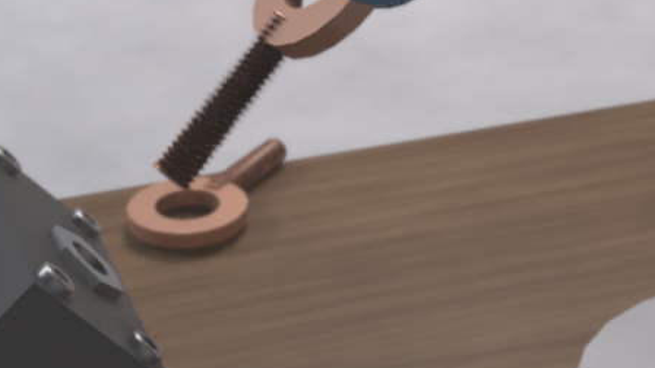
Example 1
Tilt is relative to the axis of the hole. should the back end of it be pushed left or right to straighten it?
right

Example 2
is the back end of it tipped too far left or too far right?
left

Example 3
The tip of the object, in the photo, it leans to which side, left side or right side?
right
